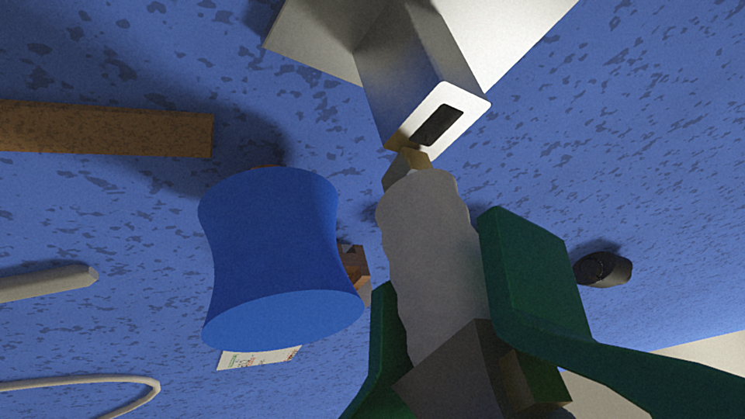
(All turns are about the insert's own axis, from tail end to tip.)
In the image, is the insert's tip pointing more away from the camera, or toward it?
away

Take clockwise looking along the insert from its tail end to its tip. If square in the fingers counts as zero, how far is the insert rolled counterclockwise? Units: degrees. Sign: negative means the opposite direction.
5.8
